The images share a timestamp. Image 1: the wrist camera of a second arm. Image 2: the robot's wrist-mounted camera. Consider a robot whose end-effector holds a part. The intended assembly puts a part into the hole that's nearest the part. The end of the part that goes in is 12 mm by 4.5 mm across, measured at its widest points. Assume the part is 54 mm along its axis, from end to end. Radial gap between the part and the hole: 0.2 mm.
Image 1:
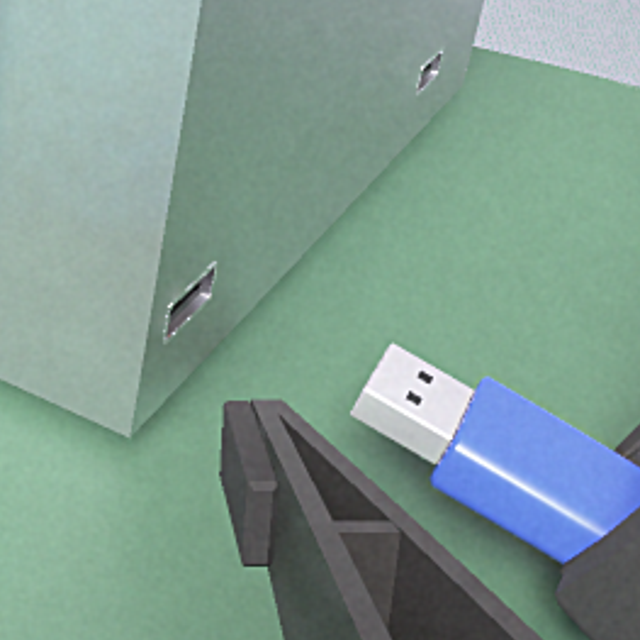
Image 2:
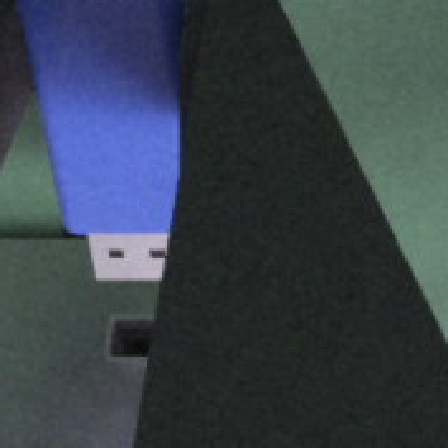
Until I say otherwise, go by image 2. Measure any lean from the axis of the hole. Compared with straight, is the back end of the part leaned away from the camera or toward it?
Away from the camera
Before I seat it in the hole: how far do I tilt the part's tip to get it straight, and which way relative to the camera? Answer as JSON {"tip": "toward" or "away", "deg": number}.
{"tip": "away", "deg": 10}
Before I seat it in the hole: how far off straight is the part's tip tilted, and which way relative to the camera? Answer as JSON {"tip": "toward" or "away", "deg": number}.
{"tip": "toward", "deg": 10}
